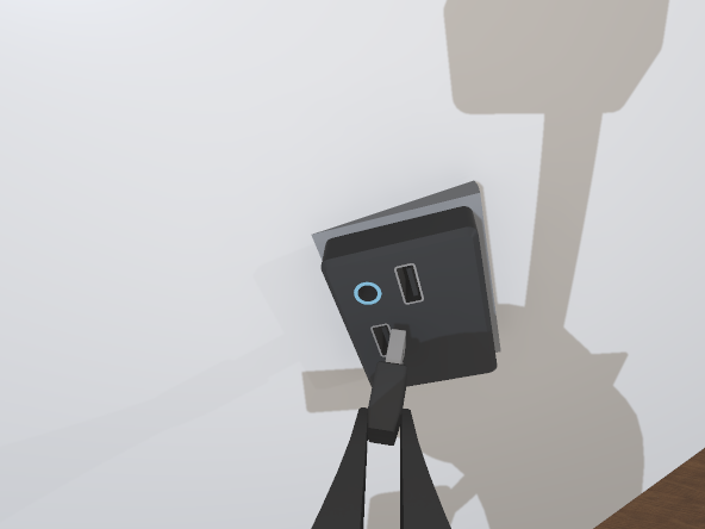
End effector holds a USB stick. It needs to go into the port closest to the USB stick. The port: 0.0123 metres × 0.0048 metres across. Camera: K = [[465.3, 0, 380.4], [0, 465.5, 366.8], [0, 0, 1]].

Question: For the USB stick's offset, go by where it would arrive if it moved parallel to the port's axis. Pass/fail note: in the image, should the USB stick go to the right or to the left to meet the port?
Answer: To the left
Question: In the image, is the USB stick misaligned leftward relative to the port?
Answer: No
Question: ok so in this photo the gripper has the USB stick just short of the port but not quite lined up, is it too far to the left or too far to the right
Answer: too far to the right
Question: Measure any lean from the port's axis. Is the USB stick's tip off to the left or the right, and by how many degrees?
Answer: The right, 9°
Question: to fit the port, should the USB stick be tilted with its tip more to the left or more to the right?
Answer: left
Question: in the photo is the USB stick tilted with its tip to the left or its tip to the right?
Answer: right
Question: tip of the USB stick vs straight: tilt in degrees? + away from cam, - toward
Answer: -17°
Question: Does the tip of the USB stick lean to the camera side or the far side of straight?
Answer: It leans to the camera side, by 17°.
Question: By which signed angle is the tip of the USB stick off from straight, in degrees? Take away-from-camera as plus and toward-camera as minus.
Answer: -17°
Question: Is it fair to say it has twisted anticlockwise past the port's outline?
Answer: No
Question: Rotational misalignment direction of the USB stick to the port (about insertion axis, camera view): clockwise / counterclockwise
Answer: clockwise
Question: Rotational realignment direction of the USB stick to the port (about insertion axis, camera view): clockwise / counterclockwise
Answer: counterclockwise
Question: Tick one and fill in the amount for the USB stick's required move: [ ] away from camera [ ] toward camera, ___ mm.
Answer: Away from camera, 2.4 mm
